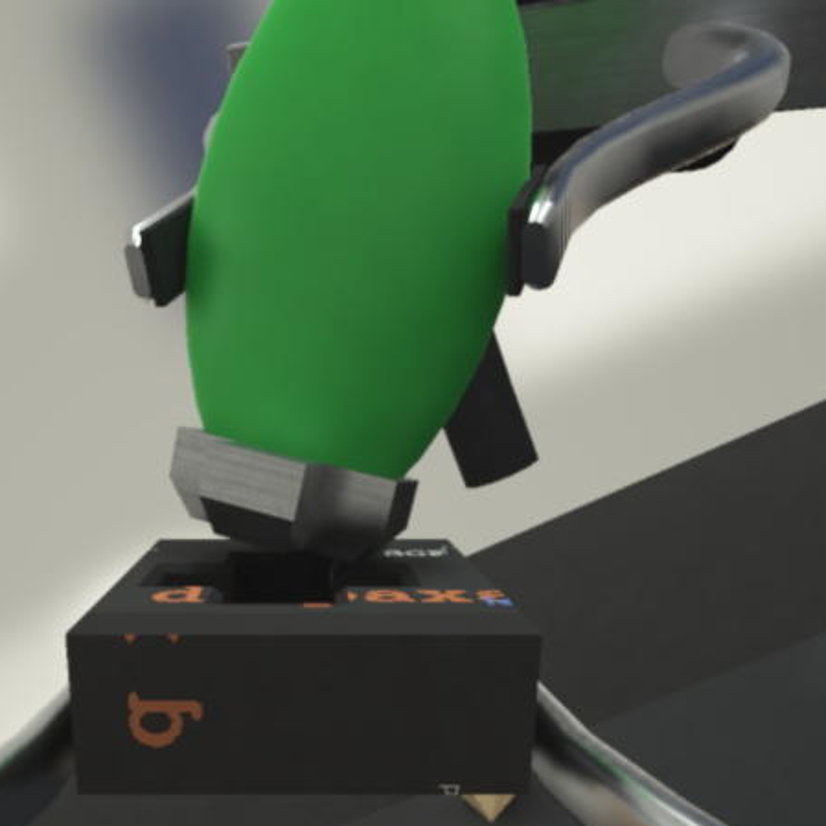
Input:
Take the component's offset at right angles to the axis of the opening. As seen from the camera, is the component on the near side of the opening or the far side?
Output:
far
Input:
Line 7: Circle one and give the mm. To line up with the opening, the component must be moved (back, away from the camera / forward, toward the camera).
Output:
Forward, toward the camera, 9.8 mm
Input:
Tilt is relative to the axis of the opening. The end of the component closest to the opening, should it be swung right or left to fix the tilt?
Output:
It should be swung right.
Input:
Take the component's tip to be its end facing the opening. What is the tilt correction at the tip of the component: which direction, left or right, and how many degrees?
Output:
Right, 12°
